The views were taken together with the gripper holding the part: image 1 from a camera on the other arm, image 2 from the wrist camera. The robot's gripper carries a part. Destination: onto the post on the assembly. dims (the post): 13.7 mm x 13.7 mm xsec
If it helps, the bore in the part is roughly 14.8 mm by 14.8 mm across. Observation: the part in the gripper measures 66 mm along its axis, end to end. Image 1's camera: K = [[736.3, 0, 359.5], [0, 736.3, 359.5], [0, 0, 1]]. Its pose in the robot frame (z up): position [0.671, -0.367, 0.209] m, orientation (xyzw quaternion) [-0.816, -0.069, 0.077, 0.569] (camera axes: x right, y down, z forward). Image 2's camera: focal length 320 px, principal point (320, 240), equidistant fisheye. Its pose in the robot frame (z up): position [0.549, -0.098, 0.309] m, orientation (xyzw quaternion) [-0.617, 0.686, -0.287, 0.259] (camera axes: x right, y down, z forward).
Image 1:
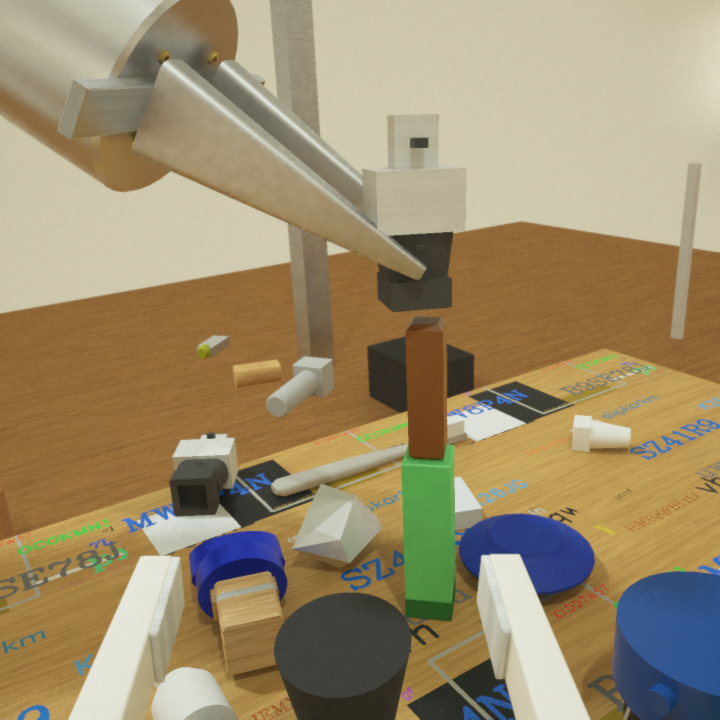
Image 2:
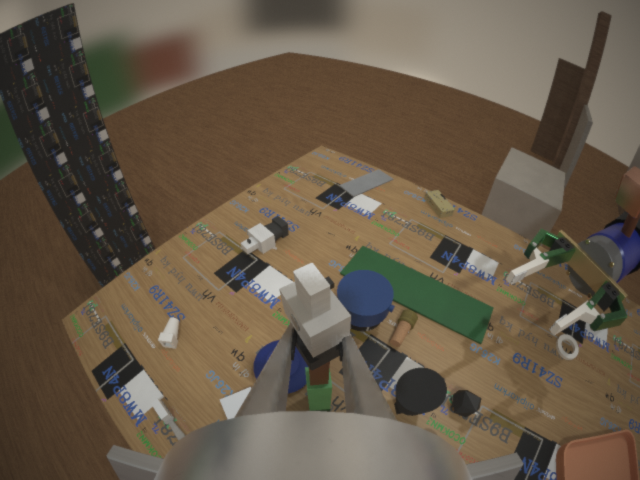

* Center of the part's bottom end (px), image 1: (413, 302)
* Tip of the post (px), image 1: (426, 320)
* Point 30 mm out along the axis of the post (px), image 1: (424, 240)
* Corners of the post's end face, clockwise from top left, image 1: (414, 316), (440, 316), (437, 324), (411, 324)
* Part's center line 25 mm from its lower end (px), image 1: (413, 235)
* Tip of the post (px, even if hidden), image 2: (317, 346)
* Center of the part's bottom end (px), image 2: (318, 347)
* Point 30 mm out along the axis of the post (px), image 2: (317, 321)
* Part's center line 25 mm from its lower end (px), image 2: (316, 326)
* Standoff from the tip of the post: 6.7 mm
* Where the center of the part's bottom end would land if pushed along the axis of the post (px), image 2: (318, 352)
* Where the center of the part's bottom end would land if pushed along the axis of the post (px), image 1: (414, 320)
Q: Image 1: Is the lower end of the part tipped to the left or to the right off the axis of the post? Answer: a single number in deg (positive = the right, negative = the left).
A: -0.9
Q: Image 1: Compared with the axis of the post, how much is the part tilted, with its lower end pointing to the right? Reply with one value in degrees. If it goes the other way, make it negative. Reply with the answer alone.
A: -0.9
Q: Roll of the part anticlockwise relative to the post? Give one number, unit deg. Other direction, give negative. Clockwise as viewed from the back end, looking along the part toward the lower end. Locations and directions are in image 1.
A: 24.2
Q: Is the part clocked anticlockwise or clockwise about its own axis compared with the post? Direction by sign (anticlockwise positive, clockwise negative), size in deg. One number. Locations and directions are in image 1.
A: 24.2
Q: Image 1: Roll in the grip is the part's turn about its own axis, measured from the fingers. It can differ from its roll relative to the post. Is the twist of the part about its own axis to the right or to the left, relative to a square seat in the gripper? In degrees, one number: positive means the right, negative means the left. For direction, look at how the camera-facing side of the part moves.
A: 30.9
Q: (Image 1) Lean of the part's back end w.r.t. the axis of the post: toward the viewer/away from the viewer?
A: Away
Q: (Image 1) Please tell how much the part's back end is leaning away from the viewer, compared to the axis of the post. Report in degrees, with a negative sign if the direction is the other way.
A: 2.2
